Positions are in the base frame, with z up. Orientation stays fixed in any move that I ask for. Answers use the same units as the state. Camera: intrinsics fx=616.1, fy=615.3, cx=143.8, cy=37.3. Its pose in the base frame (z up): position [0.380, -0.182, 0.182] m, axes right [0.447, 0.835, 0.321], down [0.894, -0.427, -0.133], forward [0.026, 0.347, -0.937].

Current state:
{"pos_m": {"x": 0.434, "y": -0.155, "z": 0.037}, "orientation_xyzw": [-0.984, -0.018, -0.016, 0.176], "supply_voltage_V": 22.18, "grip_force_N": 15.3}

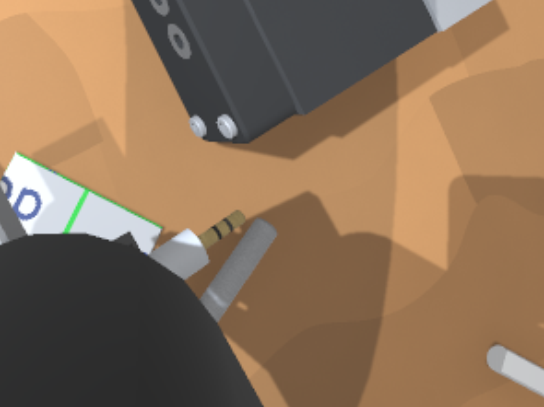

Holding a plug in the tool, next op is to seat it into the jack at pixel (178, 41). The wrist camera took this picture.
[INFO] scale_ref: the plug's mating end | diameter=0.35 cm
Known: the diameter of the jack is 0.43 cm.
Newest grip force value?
15.3 N
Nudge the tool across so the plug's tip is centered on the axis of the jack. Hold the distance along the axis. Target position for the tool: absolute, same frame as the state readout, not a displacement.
{"x": 0.388, "y": -0.155, "z": 0.039}
